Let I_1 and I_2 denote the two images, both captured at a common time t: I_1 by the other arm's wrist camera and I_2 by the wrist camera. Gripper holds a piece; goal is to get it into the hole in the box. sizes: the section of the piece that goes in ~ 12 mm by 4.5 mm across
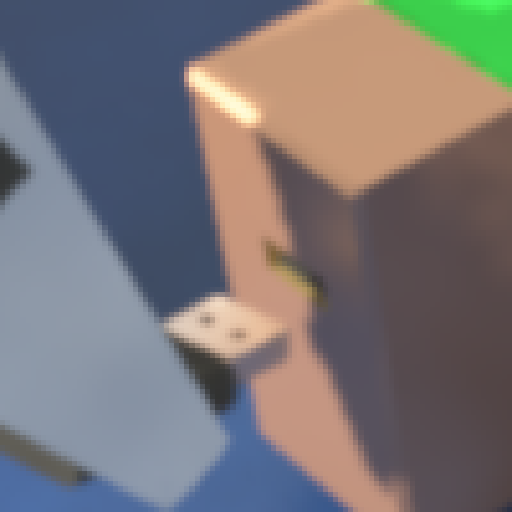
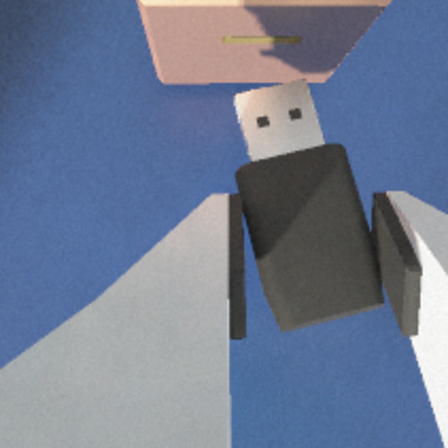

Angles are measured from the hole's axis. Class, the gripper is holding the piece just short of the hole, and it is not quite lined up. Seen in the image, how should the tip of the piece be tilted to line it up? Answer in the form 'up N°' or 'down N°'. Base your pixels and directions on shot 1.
up 2°
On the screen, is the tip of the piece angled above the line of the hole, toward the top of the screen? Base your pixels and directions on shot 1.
No
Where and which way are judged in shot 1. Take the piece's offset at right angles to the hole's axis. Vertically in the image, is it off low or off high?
Low
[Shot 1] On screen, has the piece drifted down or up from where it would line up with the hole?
Down
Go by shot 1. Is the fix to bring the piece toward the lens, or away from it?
Toward the lens, 1 mm.
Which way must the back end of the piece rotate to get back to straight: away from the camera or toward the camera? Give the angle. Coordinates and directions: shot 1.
Away from the camera, 18°
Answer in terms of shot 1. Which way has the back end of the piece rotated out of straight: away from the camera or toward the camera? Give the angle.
Toward the camera, 18°
